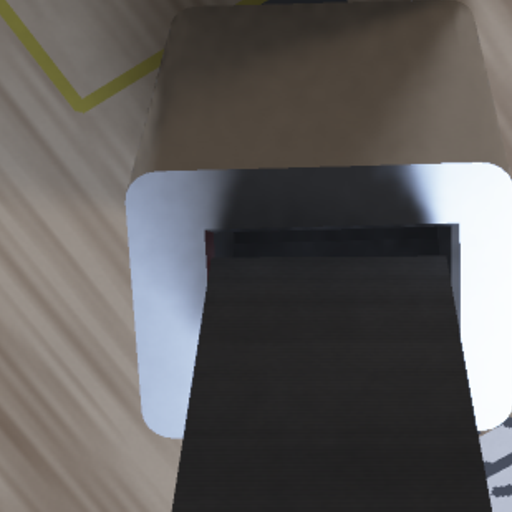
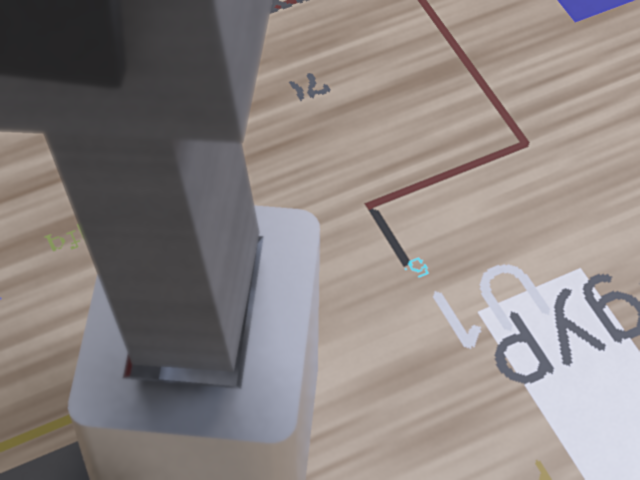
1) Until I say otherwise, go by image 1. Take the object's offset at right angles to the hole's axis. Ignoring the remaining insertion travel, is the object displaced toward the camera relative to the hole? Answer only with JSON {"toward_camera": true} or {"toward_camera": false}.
{"toward_camera": false}
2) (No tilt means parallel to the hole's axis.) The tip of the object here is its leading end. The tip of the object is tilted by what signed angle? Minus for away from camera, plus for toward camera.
-5°
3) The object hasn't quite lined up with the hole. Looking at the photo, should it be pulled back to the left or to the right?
It should be pulled back to the right.
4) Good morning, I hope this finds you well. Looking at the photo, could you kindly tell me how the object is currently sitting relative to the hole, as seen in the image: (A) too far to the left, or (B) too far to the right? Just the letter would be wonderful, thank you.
A
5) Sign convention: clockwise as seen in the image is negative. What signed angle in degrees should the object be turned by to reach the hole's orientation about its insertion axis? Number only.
2
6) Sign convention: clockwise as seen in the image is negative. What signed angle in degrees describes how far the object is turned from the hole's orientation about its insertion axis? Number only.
-2
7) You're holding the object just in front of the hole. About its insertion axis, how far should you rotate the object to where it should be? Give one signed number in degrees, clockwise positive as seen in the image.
-2°
